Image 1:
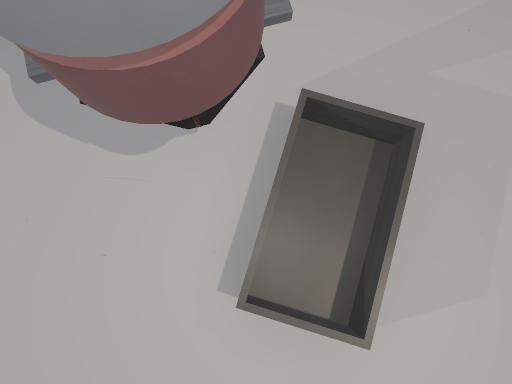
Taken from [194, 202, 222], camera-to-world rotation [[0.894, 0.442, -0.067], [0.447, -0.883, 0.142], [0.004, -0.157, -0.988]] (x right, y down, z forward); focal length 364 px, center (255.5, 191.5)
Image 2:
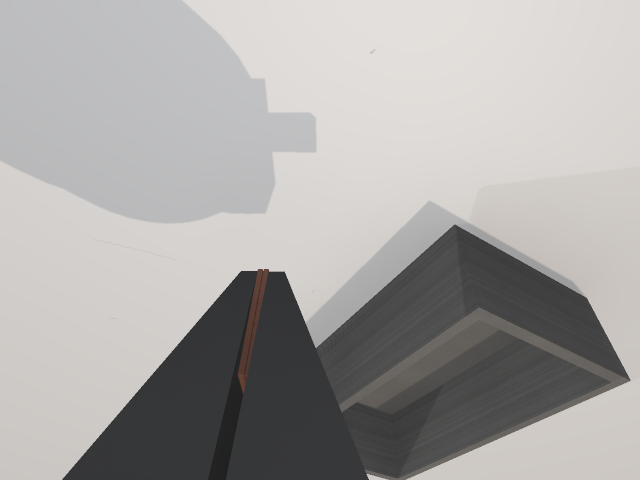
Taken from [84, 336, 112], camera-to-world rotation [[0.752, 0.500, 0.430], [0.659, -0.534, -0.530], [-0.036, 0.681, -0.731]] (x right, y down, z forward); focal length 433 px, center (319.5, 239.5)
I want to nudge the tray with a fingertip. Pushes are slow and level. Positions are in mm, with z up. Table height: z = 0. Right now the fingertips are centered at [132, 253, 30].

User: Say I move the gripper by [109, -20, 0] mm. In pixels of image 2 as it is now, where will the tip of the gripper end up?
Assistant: [447, 427]

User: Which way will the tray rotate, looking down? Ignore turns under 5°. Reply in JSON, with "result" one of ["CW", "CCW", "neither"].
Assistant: {"result": "neither"}

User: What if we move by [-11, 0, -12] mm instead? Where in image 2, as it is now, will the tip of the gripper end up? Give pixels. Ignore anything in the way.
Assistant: [241, 237]

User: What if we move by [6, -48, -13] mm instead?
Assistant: [207, 326]
